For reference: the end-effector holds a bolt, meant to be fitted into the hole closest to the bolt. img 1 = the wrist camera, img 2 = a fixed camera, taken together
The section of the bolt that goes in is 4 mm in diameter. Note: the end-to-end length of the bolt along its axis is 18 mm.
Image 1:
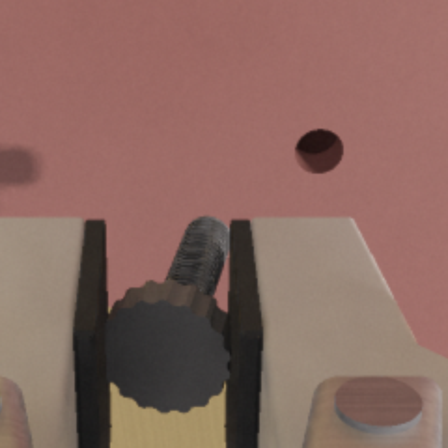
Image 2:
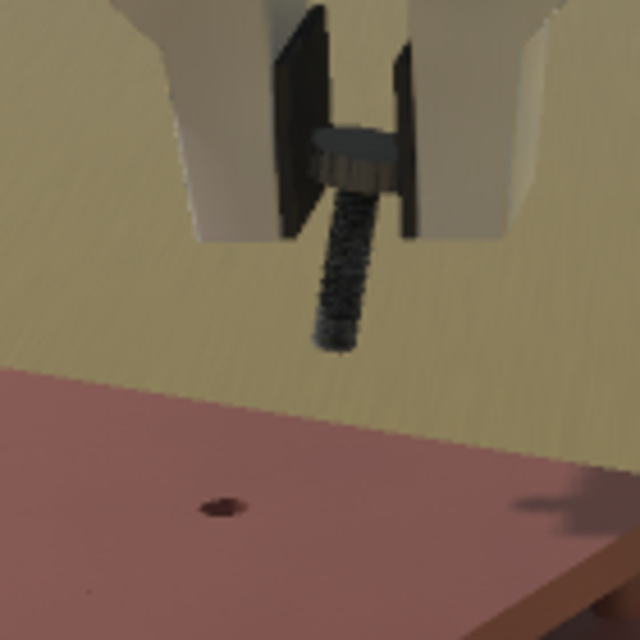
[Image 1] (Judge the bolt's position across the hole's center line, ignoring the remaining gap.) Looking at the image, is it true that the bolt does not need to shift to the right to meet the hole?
No
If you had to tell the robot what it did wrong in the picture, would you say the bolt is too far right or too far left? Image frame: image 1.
I'd say it's too far left.
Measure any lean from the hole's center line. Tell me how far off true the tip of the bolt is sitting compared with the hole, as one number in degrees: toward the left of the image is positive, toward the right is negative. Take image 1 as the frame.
-11.4°
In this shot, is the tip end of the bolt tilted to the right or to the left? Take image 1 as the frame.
It's tilted to the right.
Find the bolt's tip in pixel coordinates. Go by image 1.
[208, 236]
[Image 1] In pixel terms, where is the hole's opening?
[319, 151]
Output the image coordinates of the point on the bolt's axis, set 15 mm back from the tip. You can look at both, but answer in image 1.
[172, 333]
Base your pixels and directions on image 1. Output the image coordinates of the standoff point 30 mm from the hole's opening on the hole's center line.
[360, 327]
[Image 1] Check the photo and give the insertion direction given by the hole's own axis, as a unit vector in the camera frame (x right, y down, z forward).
[0.00, -0.53, 0.85]
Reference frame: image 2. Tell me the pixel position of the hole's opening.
[224, 507]
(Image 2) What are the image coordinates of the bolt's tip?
[333, 345]
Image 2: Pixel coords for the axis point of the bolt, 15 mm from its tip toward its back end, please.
[359, 180]
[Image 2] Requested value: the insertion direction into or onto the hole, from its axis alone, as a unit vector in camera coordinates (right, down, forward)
[0.08, 0.89, 0.45]
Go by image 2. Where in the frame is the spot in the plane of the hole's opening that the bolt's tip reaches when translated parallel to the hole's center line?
[341, 505]
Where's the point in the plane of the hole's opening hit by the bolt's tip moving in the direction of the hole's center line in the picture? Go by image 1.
[204, 159]
